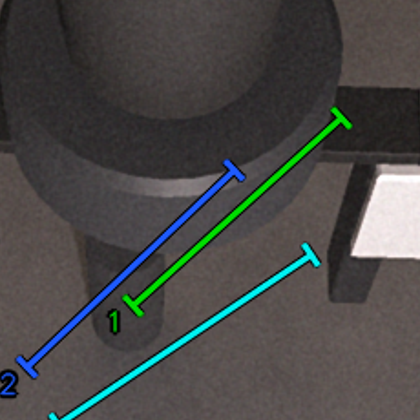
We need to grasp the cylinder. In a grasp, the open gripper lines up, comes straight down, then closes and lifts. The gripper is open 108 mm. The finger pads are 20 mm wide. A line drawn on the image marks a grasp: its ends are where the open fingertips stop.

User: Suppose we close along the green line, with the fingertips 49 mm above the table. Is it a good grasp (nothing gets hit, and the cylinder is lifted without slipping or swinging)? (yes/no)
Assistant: no
